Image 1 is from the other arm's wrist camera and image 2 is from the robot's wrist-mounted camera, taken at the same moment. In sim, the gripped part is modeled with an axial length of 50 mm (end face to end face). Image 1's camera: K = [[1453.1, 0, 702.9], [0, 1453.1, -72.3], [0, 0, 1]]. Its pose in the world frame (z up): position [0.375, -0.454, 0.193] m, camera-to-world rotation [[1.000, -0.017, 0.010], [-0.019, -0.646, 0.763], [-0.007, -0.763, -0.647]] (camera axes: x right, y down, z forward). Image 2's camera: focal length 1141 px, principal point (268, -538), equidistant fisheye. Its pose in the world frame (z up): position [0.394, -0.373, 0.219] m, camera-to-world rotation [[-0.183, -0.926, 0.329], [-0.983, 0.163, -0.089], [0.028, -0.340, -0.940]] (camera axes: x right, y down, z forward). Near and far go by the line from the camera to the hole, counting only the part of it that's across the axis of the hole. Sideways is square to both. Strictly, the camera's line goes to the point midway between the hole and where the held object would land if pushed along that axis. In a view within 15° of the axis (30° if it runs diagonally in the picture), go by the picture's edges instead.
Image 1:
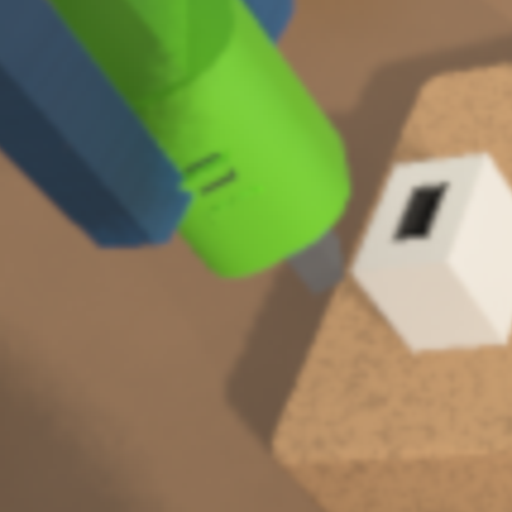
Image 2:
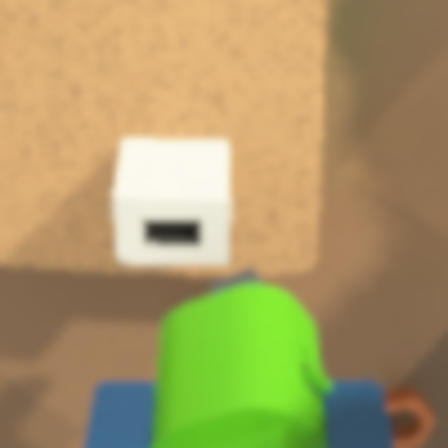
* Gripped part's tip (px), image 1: (327, 267)
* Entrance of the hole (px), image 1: (420, 211)
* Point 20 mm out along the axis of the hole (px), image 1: (327, 80)
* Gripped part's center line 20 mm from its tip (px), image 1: (225, 135)
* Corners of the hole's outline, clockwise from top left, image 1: (414, 188), (446, 184), (427, 235), (393, 239)
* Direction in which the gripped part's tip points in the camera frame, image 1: [0.34, 0.75, 0.56]
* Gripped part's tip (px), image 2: (237, 282)
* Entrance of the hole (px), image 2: (172, 232)
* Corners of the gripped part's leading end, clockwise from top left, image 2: (210, 282), (252, 265), (265, 281), (223, 297)
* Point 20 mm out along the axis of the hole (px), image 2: (164, 333)
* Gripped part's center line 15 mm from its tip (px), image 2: (238, 358)
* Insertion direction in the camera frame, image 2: [-0.03, 0.00, 1.00]
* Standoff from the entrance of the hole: 2.3 mm
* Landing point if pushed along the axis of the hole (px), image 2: (237, 271)
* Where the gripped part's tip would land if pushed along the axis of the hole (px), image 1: (338, 281)
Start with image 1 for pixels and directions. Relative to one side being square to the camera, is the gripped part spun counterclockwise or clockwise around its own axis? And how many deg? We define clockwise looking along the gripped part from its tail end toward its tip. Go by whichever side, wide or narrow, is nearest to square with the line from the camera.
Can't tell exactly from this view: somewhere between 41° clockwise and 10° clockwise. I'd look again from closer, or from another side.
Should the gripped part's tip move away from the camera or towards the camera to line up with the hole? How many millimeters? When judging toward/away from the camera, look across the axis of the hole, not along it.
0.9 mm away
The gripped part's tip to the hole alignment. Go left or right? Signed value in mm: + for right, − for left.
10.7
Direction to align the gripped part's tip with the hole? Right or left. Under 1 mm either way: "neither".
Right
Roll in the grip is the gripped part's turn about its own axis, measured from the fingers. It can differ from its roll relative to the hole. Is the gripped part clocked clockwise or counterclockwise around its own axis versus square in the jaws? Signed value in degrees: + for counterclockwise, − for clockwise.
29
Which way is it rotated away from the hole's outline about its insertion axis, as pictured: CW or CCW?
CCW
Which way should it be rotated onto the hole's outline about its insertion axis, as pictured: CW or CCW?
CW
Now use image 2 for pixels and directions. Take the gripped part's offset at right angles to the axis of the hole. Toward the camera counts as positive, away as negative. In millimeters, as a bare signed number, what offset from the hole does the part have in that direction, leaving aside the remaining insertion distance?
-6.5
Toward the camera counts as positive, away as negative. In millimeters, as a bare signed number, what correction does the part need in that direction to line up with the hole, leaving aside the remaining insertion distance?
6.5
